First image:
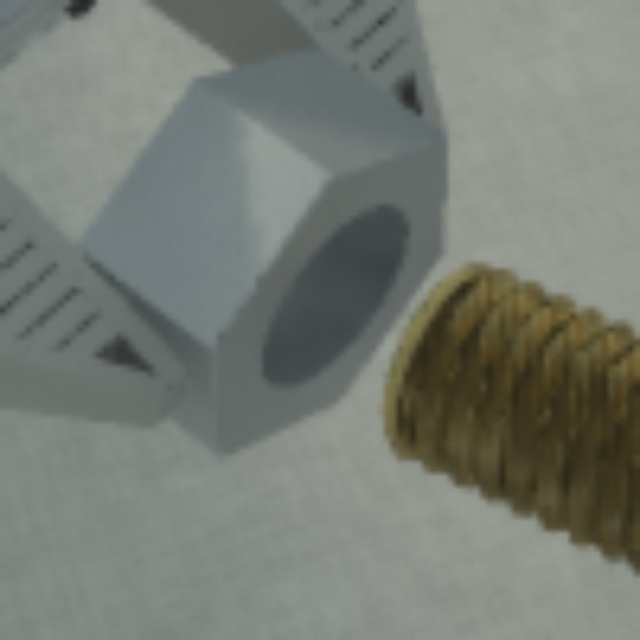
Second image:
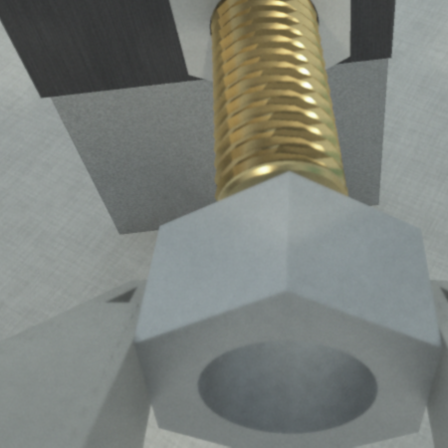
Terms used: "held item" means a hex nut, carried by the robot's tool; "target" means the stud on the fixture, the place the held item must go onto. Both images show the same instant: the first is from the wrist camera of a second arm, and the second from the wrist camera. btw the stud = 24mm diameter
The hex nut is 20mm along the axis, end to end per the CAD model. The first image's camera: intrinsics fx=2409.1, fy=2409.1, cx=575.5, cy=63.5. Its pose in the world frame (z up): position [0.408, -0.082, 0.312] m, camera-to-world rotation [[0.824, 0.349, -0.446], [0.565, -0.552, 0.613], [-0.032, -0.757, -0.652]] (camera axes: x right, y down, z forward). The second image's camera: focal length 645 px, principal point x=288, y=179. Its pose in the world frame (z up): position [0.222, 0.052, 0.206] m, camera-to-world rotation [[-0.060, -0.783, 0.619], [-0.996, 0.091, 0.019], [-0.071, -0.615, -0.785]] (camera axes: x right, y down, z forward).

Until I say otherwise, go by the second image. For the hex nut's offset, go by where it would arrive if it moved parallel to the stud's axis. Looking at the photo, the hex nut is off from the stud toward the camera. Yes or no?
Yes
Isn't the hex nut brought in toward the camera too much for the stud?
Yes
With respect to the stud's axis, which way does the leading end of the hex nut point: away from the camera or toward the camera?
Away
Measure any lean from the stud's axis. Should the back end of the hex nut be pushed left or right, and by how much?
Right, 6°
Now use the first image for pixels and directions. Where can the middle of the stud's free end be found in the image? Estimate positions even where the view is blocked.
x=440, y=357
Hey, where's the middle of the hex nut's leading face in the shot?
x=336, y=297
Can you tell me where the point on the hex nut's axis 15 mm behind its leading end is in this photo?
x=240, y=226
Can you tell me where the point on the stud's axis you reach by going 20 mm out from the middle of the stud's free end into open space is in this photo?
x=298, y=289
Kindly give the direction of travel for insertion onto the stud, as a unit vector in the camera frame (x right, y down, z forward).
[0.84, 0.33, -0.43]
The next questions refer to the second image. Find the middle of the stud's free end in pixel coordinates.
x=283, y=209
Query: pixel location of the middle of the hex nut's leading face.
x=290, y=273
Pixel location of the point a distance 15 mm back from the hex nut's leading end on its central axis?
x=288, y=356
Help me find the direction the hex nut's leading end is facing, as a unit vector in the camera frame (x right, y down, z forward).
[0.02, -0.68, 0.74]
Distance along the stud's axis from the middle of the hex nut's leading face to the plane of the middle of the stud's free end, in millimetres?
14.1 mm
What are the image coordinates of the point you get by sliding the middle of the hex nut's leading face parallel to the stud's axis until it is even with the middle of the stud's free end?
x=282, y=202
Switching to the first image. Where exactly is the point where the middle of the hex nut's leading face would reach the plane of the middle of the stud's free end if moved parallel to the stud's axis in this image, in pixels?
x=439, y=345
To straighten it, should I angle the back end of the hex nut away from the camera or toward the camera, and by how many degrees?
Away from the camera, 5 degrees
